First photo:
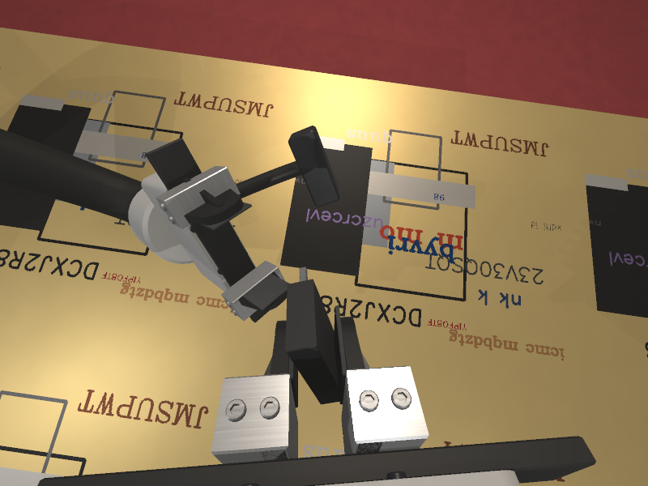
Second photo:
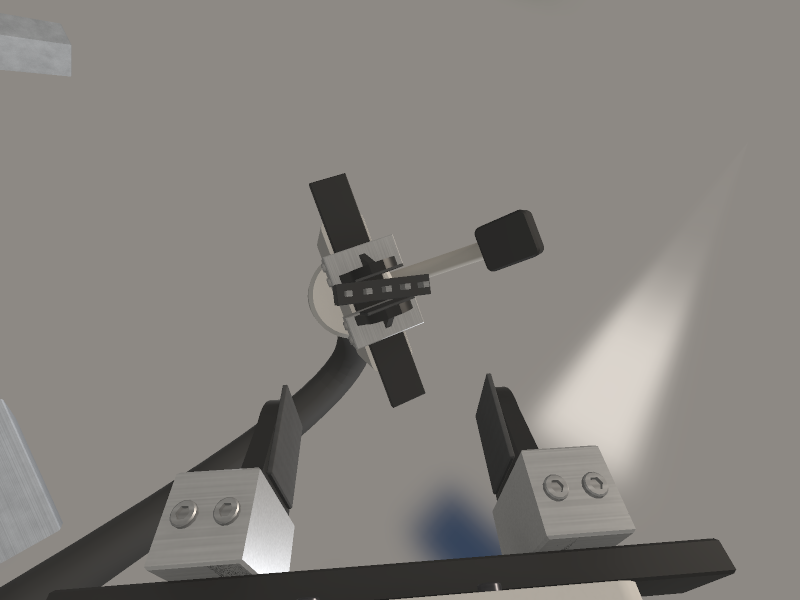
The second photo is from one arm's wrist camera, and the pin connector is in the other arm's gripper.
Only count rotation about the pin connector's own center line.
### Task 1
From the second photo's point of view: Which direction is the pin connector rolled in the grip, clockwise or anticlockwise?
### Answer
clockwise
